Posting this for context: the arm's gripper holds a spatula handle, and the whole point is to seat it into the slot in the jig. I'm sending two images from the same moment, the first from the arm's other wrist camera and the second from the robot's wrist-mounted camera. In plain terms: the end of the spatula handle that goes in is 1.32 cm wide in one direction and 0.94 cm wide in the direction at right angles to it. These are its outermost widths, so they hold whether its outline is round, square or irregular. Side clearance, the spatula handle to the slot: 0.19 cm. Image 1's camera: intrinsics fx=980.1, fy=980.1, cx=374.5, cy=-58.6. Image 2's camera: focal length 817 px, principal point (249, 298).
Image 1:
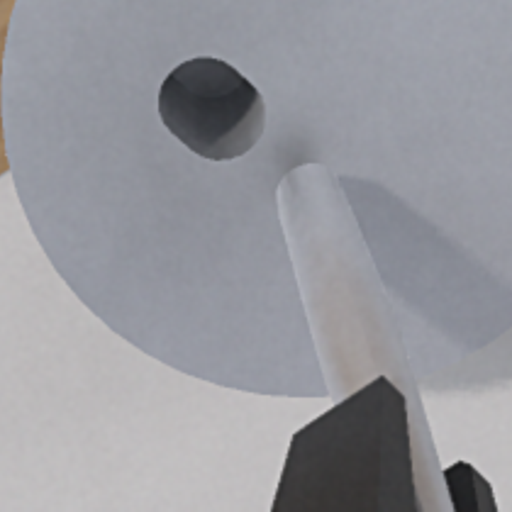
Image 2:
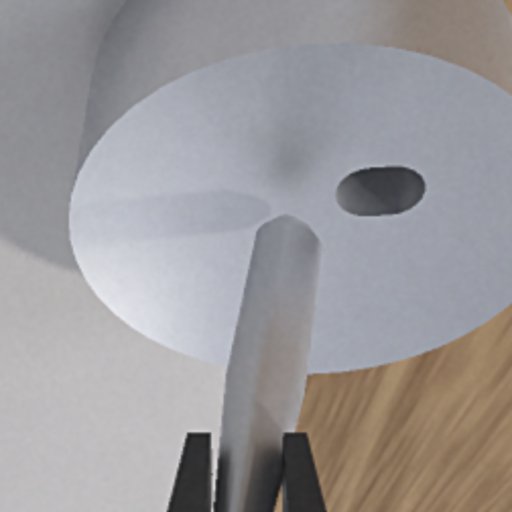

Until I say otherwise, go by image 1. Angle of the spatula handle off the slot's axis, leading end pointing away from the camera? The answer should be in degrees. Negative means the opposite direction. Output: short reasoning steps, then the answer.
Leading end at (306, 190)
30 mm back along its center line: (351, 321)
If it were straight, that would be at (340, 282)
The difference has a component of 42.2 px away from the camera
At about 7.92 px/mm, that's 42.2 / 7.92 = 5.3 mm
Its back end leans asin(5.3 / 30) = 10° that way, so its leading end points toward the camera
Final answer: -10
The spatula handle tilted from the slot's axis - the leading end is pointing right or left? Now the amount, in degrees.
0 deg
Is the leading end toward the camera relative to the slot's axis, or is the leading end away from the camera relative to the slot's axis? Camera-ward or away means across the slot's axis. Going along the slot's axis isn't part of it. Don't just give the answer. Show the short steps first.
Image 1: leading end at (306, 190), slot at (212, 109)
Image 2: leading end at (292, 228), slot at (380, 192)
Let g be the gap along the axis, d the offset away from image 1's camera, and s the offset to the right in image 1
s ≈ 10.0 mm
In image 1 it looks 13.9 mm out along the axis: 0.28 g + 0.95 d - 0.11 s = 13.9
In image 2 it looks 4.1 mm out along the axis: 0.73 g - 0.43 d + 0.53 s = 4.1
Solving: g = 6.5 mm, d = 13.9 mm
Final answer: away
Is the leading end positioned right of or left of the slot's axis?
right
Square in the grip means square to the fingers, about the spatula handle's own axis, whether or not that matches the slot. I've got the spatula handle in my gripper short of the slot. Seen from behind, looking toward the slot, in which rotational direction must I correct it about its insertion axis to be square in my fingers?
Counter-clockwise
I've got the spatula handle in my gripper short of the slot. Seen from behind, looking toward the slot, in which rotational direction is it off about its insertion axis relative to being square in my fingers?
Clockwise
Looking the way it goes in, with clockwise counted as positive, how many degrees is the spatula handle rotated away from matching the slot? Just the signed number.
+35
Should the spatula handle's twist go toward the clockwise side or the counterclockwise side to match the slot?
counterclockwise
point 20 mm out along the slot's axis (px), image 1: (219, 152)
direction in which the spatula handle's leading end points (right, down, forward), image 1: [-0.24, -0.28, 0.93]
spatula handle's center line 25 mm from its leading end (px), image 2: (274, 332)
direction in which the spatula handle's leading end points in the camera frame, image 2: [0.15, -0.75, 0.65]
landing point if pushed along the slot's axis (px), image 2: (291, 202)
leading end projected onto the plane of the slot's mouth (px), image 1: (300, 174)
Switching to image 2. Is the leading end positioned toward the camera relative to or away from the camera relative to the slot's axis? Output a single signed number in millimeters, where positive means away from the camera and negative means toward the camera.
0.3
